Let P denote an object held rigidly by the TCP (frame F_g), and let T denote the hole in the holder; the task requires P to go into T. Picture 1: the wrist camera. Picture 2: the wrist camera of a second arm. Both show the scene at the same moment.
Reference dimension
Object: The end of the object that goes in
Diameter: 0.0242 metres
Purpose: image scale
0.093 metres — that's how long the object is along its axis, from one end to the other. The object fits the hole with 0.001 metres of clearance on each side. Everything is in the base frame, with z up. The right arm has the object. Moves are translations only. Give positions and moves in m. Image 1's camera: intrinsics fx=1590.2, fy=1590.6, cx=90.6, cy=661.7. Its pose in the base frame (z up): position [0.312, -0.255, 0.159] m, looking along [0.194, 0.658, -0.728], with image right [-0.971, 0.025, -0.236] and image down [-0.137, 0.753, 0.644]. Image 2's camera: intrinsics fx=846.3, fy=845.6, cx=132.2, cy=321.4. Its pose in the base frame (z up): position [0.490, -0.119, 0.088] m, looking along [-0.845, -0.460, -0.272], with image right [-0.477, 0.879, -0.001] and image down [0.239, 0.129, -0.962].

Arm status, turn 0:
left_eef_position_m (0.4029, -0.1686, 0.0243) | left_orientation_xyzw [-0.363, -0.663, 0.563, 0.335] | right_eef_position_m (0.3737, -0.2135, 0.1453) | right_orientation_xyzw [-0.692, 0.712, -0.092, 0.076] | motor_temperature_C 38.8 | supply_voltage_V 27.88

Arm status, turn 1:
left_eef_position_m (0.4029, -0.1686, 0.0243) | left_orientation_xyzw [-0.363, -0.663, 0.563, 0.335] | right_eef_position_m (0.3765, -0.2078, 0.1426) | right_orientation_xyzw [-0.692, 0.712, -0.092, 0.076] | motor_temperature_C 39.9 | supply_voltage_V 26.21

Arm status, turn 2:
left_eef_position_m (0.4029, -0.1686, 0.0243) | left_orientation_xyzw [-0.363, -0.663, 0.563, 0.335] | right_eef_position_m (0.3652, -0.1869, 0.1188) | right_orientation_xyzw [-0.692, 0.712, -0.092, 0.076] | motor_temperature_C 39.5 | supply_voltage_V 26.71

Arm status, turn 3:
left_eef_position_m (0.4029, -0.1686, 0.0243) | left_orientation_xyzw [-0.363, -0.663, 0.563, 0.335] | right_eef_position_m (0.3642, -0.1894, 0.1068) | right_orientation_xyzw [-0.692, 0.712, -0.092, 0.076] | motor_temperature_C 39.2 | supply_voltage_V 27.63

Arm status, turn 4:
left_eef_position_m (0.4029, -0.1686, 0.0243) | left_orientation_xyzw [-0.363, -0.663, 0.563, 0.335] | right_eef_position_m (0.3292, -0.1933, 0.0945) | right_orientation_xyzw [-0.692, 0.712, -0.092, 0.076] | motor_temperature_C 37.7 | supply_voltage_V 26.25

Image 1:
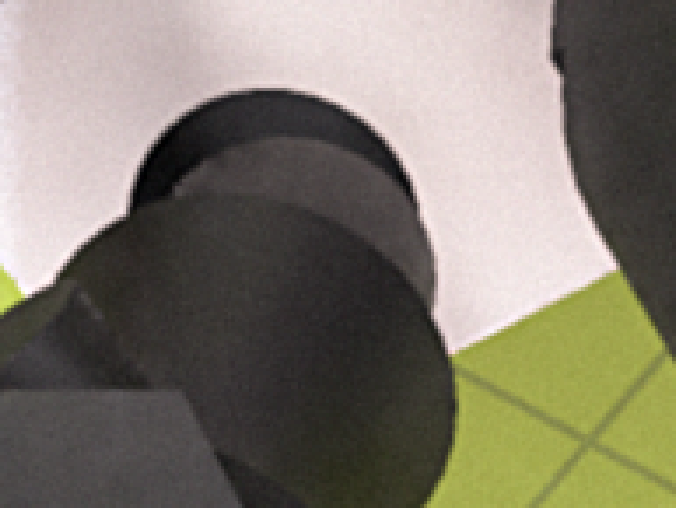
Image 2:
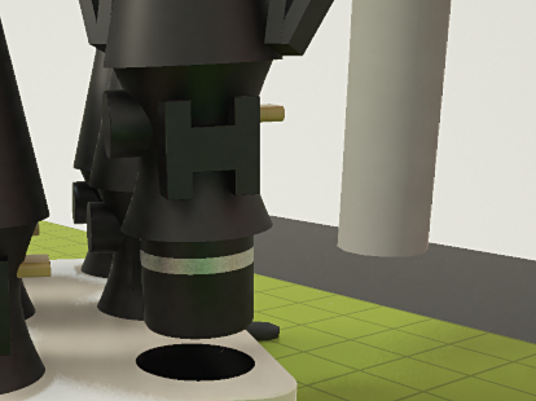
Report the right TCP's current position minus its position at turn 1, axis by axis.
(-0.0473, 0.0145, -0.0481)

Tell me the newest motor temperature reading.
37.7 C

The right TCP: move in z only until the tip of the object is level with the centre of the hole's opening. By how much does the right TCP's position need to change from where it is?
(0.0000, 0.0000, -0.0080)

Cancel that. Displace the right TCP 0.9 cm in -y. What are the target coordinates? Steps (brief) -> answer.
Now at (0.3292, -0.1933, 0.0945)
Move by (0.0000, -0.0090, 0.0000)
x: 0.3292 + 0.0000 = 0.3292
y: -0.1933 - 0.0090 = -0.2023
z: 0.0945 + 0.0000 = 0.0945
Answer: (0.3292, -0.2023, 0.0945)
